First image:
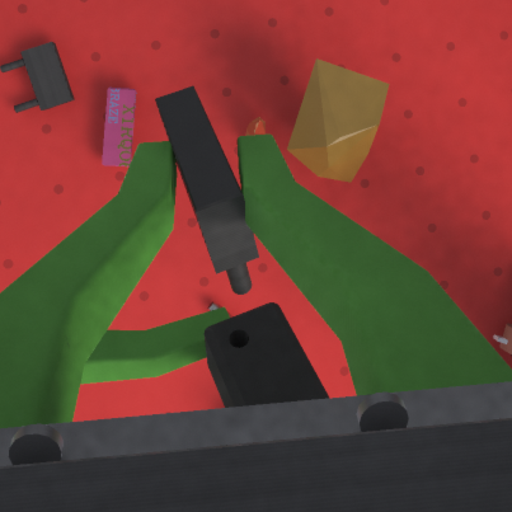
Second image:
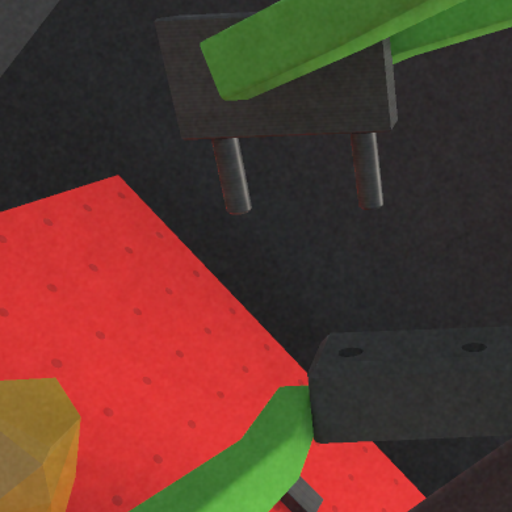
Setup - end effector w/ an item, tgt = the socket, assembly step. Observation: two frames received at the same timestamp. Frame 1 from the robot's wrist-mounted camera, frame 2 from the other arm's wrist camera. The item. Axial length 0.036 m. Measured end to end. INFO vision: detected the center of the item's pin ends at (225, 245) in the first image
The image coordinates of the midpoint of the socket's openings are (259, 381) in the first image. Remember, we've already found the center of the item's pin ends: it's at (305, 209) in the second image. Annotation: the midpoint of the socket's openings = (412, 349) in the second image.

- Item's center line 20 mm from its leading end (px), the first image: (209, 191)
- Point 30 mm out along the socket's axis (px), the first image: (257, 310)
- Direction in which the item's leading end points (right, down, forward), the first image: [0.17, 0.77, 0.61]
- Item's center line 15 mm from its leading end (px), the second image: (293, 133)
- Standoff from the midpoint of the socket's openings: 30.6 mm
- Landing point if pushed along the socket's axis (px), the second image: (319, 352)
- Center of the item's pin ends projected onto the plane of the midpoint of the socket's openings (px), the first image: (230, 318)
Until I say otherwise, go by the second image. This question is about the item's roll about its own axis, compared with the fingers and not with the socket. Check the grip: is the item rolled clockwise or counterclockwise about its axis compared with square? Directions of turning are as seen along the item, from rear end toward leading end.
Counterclockwise
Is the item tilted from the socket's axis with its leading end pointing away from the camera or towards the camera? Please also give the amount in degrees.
8° away
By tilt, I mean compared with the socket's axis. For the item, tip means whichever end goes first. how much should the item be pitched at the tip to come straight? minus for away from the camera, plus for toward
+8°
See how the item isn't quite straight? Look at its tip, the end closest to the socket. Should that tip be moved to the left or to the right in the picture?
Left
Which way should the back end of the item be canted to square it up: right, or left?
It should be canted right.
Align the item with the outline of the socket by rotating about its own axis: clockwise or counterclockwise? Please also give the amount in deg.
5° counterclockwise
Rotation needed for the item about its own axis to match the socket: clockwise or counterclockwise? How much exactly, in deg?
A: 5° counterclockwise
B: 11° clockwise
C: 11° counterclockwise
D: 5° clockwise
A
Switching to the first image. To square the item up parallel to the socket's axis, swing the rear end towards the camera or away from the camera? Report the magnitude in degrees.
1° away
